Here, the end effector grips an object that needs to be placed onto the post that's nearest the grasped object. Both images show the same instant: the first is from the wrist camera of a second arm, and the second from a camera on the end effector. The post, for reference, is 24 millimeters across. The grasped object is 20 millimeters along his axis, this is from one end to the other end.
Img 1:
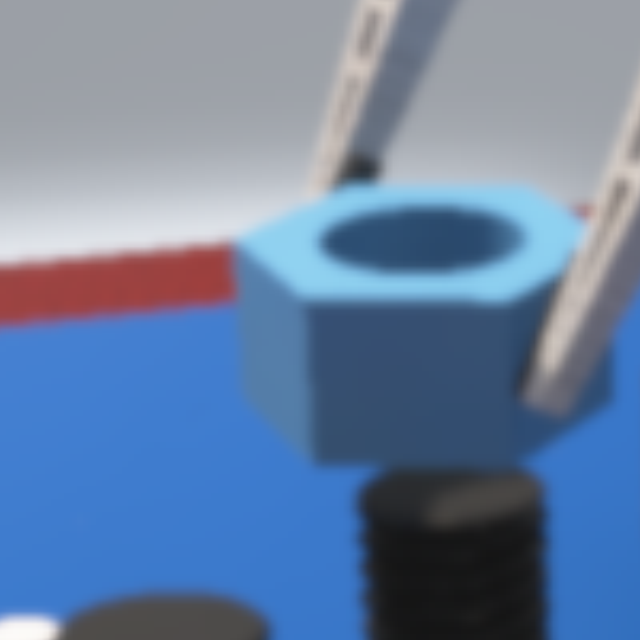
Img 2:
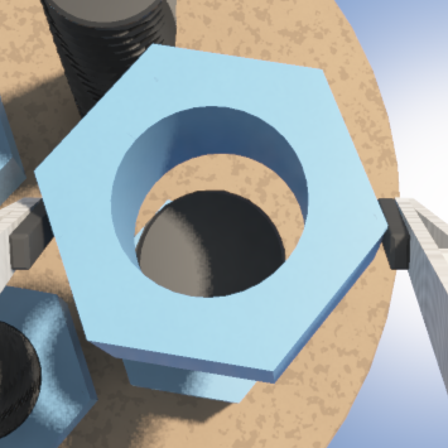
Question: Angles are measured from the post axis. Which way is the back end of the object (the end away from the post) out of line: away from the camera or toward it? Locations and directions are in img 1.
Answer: Toward it
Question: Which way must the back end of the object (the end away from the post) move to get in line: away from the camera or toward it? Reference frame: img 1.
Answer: Away from the camera
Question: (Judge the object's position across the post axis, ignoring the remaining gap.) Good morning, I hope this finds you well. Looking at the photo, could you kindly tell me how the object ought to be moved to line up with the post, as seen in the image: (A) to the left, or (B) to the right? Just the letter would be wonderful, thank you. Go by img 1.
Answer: B
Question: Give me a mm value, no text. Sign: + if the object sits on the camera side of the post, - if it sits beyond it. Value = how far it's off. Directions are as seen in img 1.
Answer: 0.8
